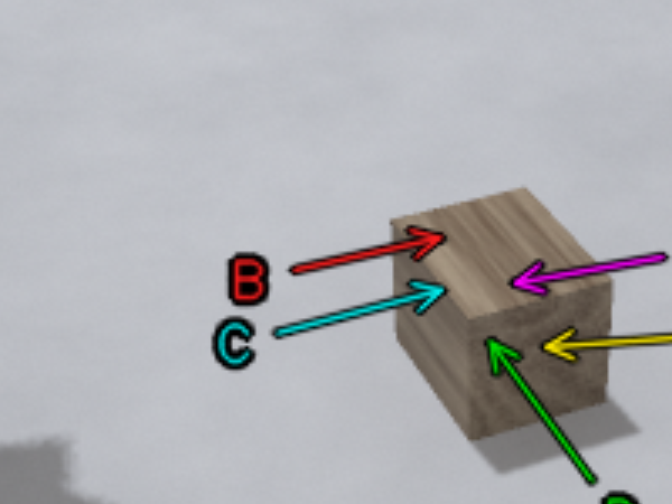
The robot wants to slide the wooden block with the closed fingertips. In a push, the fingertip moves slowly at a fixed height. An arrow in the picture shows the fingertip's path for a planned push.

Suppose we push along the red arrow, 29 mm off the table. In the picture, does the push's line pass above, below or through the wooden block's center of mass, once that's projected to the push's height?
Above it

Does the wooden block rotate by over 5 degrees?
Yes.
